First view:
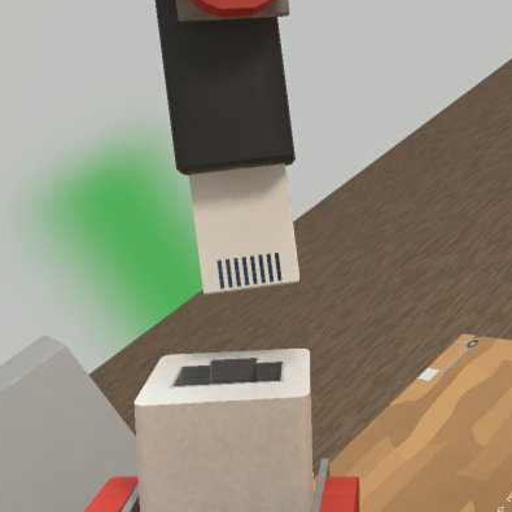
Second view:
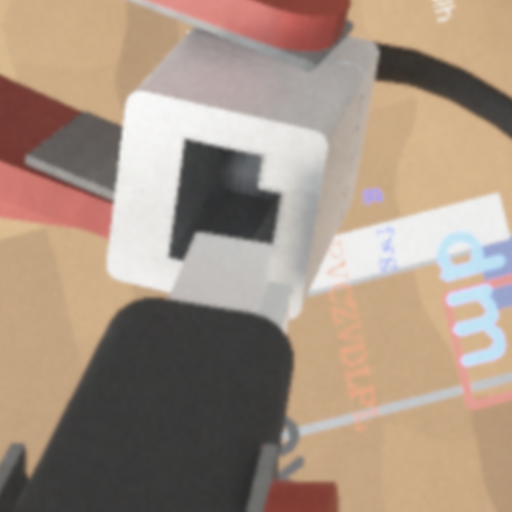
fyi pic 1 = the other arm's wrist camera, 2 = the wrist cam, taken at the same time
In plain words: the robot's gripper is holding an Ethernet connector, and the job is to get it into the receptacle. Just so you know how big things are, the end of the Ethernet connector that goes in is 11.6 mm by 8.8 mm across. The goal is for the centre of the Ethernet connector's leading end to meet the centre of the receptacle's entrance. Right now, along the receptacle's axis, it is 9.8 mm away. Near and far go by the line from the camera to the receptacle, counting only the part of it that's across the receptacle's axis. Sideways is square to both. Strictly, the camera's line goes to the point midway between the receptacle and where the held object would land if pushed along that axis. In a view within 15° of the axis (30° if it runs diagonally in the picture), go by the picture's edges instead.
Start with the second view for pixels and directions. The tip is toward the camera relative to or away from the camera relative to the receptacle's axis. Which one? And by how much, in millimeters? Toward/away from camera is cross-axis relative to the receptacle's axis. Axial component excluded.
Away, 1.2 mm
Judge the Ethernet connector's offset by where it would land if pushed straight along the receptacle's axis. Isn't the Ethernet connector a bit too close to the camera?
No
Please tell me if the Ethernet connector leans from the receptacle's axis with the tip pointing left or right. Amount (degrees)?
Left, 4°
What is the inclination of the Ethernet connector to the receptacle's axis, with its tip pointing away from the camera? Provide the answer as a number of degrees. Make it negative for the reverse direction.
8
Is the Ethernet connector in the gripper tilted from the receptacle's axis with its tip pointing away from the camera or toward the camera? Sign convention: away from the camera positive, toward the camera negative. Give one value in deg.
8
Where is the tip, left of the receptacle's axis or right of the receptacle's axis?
Right
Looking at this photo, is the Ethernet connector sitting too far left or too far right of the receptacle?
It's sitting too far right.
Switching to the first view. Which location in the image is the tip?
(253, 286)
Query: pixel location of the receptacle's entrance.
(230, 373)
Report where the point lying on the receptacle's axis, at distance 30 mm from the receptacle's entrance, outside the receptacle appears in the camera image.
(220, 127)
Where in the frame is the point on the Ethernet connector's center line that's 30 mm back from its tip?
(224, 51)
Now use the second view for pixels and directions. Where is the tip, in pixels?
(226, 300)
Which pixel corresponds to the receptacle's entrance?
(214, 207)
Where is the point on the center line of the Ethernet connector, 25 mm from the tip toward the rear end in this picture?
(169, 459)
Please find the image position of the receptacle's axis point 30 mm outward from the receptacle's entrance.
(92, 392)
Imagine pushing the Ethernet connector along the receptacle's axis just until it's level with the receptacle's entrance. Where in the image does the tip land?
(257, 246)
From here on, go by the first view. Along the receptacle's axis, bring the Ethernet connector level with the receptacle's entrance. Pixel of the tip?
(256, 361)
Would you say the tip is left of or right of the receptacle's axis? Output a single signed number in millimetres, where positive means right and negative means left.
3.3
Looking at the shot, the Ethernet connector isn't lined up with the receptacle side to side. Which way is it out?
Right
